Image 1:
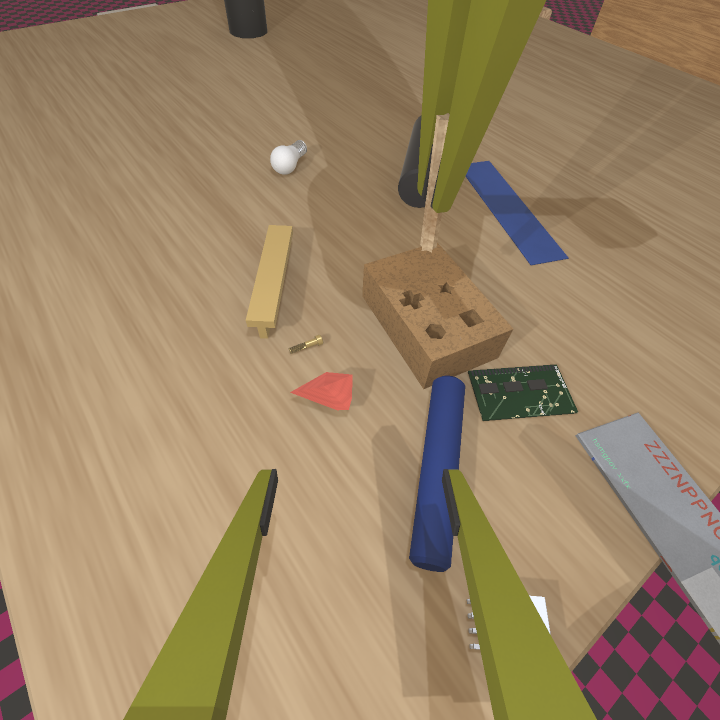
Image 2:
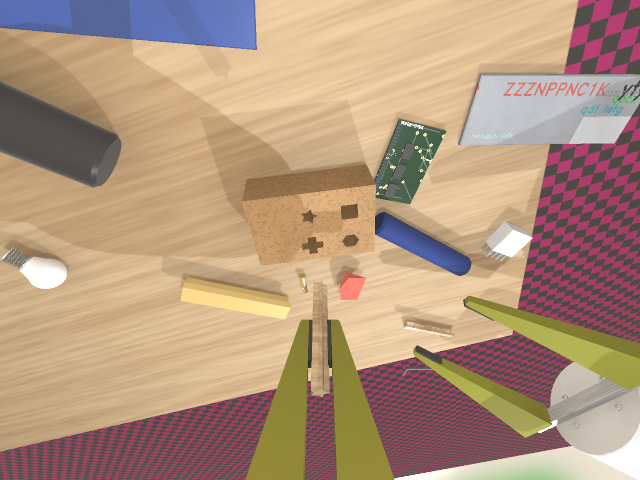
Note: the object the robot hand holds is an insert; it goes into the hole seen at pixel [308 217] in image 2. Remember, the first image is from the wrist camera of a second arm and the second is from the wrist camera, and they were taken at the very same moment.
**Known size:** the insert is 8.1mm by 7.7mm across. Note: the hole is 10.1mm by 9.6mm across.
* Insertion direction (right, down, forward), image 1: [-0.03, 0.57, 0.82]
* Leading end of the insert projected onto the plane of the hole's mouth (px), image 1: (416, 300)

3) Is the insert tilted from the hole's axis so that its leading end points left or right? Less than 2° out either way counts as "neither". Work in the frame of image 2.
Right
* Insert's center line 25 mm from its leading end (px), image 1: (434, 199)
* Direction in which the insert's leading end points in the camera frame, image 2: [0.00, -0.63, 0.77]
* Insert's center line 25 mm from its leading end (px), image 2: (319, 323)

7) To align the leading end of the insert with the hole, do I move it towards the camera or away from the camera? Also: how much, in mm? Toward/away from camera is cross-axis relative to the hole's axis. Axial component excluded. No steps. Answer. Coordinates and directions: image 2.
21 mm towards

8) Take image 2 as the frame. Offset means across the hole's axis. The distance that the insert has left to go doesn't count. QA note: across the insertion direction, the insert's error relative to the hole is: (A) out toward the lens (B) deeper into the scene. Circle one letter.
B
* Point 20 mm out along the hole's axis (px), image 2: (310, 237)
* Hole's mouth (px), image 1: (446, 287)

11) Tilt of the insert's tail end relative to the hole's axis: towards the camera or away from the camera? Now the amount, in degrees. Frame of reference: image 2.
0°

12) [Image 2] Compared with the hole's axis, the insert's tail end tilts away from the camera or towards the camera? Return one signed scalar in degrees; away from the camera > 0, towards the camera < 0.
0

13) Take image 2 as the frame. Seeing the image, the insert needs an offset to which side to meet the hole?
The left

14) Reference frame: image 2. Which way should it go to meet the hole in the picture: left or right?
Left
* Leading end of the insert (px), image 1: (427, 247)
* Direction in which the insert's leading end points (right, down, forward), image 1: [0.00, 0.63, 0.77]
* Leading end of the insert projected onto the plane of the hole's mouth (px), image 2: (314, 242)
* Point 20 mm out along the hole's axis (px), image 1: (454, 261)
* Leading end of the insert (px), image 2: (319, 285)

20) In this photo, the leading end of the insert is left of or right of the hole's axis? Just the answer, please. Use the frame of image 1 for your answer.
Left

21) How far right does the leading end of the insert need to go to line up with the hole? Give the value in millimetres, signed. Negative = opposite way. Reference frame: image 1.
14

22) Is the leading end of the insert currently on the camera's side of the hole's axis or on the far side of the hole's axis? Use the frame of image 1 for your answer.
Camera's side

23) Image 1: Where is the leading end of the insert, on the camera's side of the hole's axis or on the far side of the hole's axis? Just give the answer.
Camera's side
